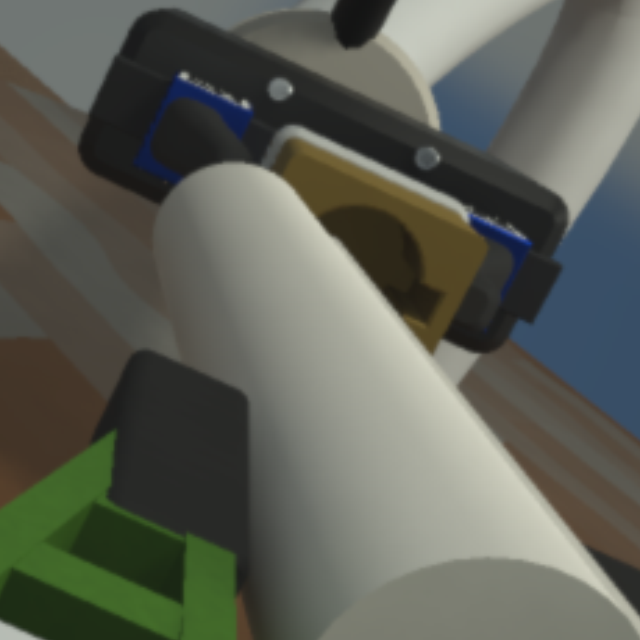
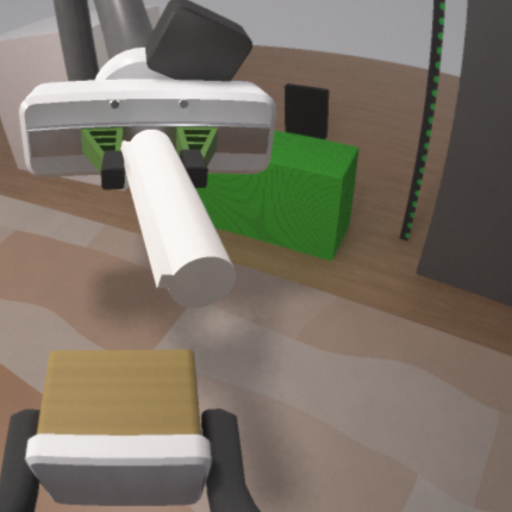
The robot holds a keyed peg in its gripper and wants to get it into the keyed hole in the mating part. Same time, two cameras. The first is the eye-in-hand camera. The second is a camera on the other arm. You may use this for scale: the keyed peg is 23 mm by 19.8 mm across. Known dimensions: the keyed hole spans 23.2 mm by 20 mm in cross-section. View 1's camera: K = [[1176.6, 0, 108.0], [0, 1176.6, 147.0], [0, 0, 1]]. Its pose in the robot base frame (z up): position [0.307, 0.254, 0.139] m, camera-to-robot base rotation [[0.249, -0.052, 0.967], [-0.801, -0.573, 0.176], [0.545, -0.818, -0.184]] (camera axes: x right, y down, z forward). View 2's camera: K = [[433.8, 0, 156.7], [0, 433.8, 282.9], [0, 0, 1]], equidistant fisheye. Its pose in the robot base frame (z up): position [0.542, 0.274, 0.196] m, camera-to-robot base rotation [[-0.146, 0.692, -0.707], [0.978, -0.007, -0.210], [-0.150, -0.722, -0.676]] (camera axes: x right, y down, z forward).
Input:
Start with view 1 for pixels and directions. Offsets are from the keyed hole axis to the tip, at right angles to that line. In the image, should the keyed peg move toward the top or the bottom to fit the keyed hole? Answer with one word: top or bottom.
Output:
bottom

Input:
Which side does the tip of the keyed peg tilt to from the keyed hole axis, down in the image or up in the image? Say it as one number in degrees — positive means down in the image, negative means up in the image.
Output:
-5

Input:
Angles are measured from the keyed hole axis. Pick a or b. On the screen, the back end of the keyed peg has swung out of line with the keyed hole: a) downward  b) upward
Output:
a

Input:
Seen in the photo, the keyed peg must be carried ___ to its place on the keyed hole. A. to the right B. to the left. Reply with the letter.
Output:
A

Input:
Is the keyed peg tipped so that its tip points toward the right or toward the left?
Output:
Its tip points toward the left.

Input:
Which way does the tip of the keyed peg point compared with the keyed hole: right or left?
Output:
Left

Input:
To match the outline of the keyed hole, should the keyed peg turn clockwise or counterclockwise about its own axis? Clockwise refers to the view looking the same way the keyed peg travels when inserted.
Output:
Clockwise

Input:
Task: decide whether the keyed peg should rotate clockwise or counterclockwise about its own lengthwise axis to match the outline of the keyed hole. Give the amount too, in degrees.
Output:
Clockwise, 14°
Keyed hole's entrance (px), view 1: x=354, y=272
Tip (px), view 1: x=231, y=239
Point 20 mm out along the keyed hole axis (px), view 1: x=369, y=306
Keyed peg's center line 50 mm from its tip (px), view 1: x=315, y=411
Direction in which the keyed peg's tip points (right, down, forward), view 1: [-0.04, -0.21, 0.98]
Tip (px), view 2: x=202, y=283
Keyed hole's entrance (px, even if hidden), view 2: x=124, y=382
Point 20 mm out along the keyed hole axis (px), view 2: x=126, y=319
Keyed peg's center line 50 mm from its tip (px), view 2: x=167, y=193
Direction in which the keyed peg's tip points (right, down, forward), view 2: [0.18, 0.67, -0.72]
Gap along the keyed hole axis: 31.3 mm
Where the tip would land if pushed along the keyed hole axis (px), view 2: x=214, y=375
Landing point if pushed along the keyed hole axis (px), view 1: x=230, y=197

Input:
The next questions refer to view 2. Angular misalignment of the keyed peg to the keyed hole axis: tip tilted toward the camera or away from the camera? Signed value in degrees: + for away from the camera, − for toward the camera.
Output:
-1

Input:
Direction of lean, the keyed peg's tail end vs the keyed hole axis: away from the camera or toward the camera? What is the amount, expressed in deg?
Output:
Away, 1°
